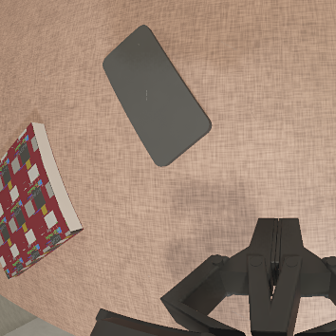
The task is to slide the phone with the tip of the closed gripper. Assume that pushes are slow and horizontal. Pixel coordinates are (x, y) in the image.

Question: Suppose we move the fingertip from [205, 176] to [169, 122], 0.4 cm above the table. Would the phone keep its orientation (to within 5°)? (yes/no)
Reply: yes
